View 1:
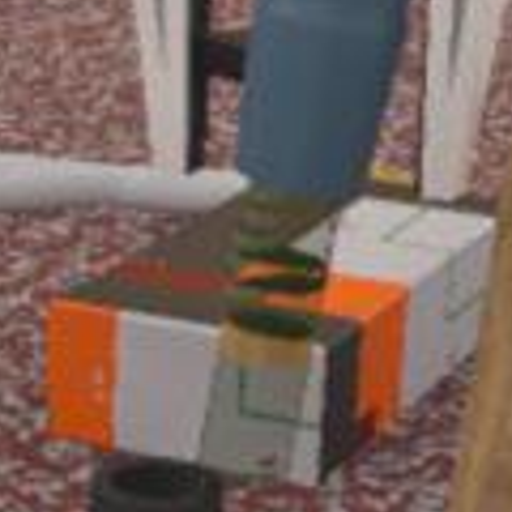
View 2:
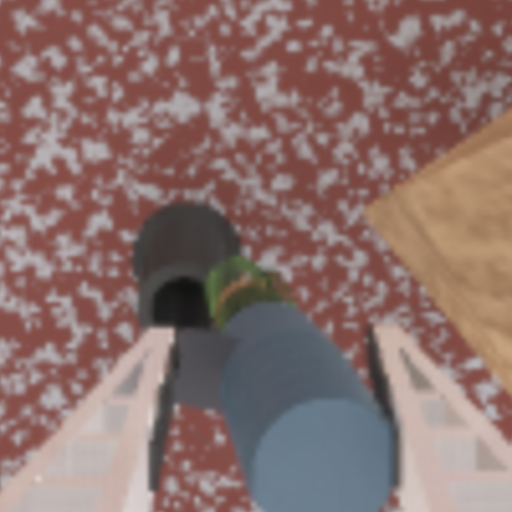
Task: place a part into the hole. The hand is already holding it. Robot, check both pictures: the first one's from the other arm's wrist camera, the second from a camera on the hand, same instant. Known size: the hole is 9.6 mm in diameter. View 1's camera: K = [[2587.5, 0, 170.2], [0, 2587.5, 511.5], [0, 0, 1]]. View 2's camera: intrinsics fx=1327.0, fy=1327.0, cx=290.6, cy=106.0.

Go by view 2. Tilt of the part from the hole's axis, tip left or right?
Left
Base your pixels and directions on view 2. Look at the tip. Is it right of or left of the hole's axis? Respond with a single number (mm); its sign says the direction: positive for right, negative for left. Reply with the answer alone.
7.6
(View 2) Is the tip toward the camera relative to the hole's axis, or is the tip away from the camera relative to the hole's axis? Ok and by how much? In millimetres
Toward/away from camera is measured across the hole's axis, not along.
Toward, 3.6 mm
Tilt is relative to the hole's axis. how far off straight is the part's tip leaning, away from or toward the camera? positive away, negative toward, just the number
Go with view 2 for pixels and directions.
+5°
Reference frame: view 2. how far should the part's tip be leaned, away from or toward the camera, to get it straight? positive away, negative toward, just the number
-5°
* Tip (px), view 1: (240, 474)
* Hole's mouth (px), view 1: (157, 481)
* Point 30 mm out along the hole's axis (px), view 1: (167, 191)
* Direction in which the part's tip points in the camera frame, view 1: [-0.17, 0.93, 0.34]
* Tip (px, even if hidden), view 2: (237, 287)
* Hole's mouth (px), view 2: (183, 308)
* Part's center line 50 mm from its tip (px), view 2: (296, 409)
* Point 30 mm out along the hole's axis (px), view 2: (176, 397)
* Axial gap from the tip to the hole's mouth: 0.8 mm
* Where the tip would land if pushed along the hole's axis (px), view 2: (237, 285)
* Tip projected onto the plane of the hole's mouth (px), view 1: (240, 482)
